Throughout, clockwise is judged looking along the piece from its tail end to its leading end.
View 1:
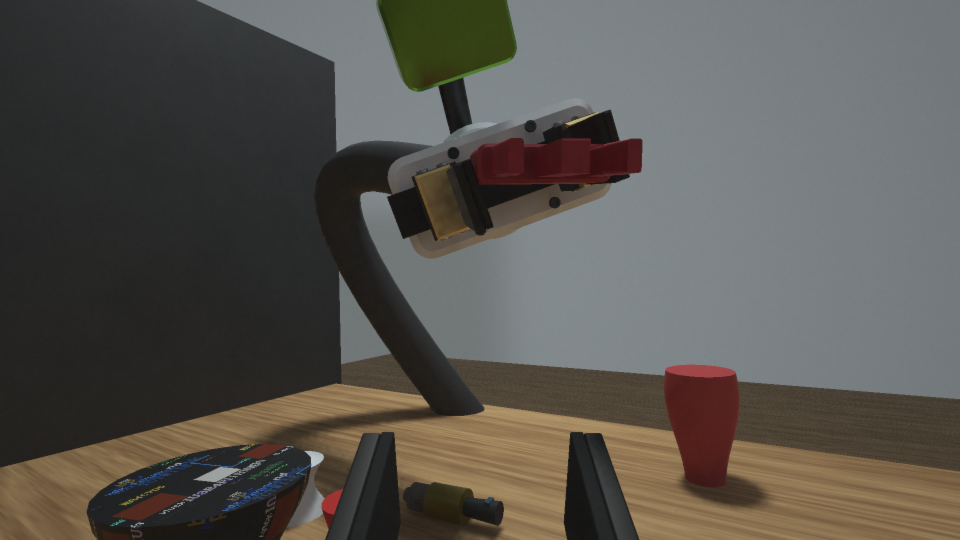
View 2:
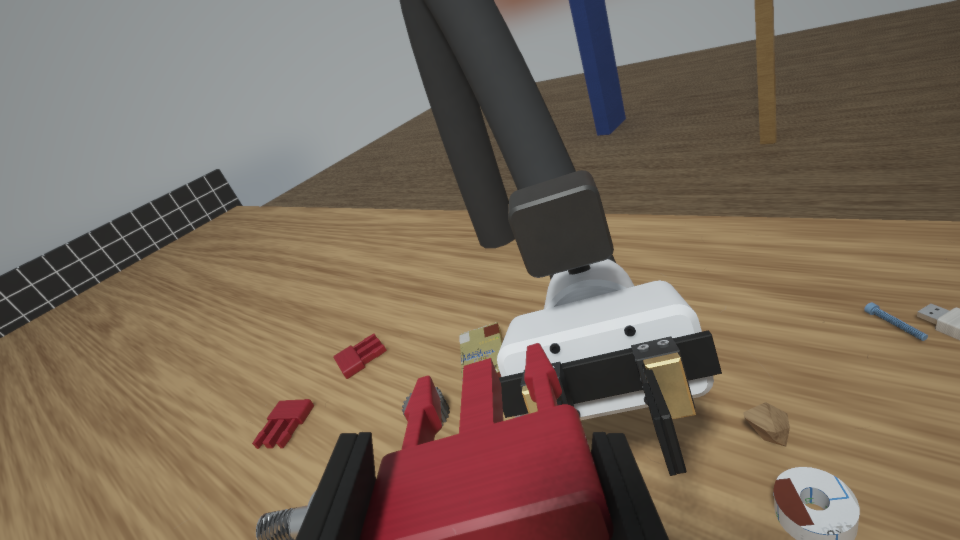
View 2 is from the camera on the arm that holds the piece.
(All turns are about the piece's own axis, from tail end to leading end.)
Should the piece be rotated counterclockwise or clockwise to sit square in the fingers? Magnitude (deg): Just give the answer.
Clockwise, 19°

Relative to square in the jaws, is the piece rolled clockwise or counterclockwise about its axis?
Counterclockwise
